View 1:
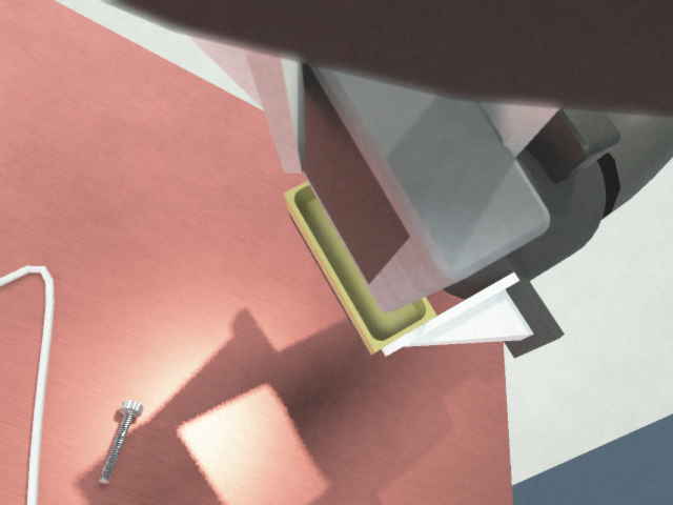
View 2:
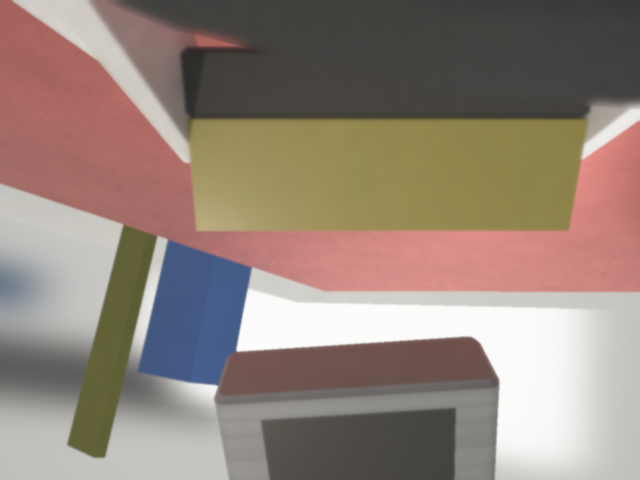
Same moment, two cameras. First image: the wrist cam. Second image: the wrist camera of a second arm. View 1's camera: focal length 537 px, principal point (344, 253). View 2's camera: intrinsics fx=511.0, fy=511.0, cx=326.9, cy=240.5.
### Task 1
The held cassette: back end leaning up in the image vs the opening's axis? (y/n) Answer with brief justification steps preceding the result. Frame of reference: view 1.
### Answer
Leading end at (361, 211)
50 mm back along its center line: (385, 138)
If it were straight, that would be at (375, 119)
The difference has a component of 17.7 px down in the image
At about 5.34 px/mm, that's 17.7 / 5.34 = 3.3 mm
Its back end leans asin(3.3 / 50) = 4° that way, so its leading end points up in the image
Final answer: no

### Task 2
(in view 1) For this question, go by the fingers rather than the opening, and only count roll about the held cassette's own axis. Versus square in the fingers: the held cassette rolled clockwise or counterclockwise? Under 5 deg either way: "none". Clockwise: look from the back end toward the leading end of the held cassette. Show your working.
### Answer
Across its leading end, its midline runs from (313, 129) to (410, 296)
Square in the fingers, that would run from (360, 119) to (361, 309)
So it's rolled about 29° counterclockwise
Final answer: counterclockwise

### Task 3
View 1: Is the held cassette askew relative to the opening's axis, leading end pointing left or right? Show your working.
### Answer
Leading end at (361, 211)
50 mm back along its center line: (385, 138)
If it were straight, that would be at (375, 119)
The difference has a component of 9.8 px right
At about 5.81 px/mm, that's 9.8 / 5.81 = 1.7 mm
Its back end leans asin(1.7 / 50) = 2° that way, so its leading end points left
Final answer: left

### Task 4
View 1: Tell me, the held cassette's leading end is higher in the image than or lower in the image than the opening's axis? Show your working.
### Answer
Leading end at (361, 211), opening at (358, 252)
Gap along the axis ≈ 31.6 mm
Pushed straight in, it lands at (356, 242)
Its miss has a component of 10.9 px up in the image
Scale that way ≈ 3.04 px/mm
Offset = 10.9 / 3.04 = 3.6 mm
Final answer: higher

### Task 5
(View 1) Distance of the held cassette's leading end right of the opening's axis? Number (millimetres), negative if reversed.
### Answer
-0.8
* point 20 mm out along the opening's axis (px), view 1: (361, 236)
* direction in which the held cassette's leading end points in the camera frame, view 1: [-0.05, 0.17, 0.98]
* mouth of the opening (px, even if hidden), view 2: (376, 209)
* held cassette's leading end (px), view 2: (353, 363)
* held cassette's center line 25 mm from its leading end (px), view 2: (360, 462)
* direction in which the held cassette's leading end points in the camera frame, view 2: [-0.07, -0.93, -0.36]
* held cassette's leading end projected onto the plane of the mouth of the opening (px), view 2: (357, 211)
